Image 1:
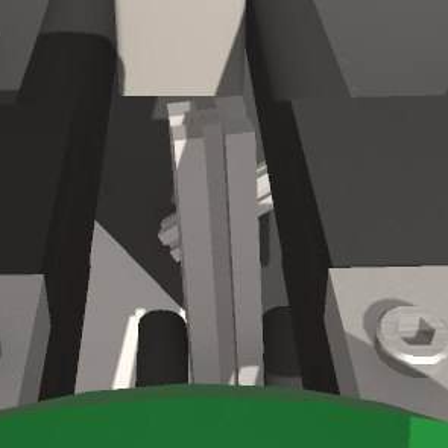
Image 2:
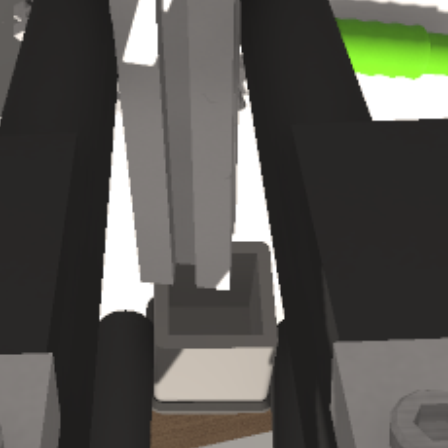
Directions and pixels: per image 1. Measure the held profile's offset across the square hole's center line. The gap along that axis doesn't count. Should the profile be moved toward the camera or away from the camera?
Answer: toward the camera
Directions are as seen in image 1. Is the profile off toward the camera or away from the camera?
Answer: away from the camera
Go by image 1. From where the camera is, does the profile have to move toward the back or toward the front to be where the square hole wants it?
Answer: front
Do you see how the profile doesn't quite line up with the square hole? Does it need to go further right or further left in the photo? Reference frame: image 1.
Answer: It needs to go further left.
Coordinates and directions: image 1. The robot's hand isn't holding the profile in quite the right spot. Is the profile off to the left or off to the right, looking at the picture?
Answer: It's off to the right.
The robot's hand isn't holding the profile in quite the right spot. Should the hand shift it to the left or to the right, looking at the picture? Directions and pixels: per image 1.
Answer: It should shift it to the left.
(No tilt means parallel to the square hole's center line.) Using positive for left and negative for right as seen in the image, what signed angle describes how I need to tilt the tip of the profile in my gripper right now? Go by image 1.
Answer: -3.0°
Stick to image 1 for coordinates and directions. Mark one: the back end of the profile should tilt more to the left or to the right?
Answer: left
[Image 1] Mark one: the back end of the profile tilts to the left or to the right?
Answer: right
